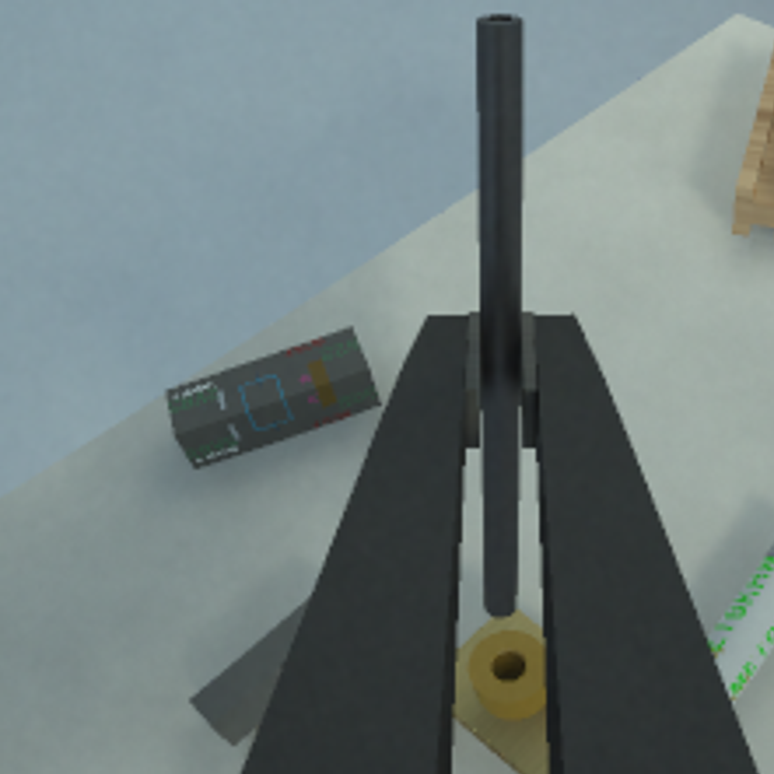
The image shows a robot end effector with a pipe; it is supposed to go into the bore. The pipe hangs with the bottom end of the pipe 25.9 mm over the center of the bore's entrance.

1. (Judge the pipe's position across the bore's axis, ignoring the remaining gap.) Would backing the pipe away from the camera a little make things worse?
Yes
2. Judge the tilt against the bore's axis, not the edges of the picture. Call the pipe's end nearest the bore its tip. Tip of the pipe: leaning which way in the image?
Left
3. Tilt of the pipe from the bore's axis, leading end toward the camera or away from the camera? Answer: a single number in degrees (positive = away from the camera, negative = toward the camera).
-15
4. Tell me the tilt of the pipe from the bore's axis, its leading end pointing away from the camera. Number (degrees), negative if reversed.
-15
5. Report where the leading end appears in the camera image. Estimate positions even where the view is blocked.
(500, 605)
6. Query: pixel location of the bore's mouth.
(508, 665)
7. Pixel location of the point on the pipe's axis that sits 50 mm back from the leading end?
(500, 439)
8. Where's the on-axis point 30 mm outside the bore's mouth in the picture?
(496, 620)
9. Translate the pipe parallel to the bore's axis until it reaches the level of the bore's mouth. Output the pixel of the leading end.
(510, 646)
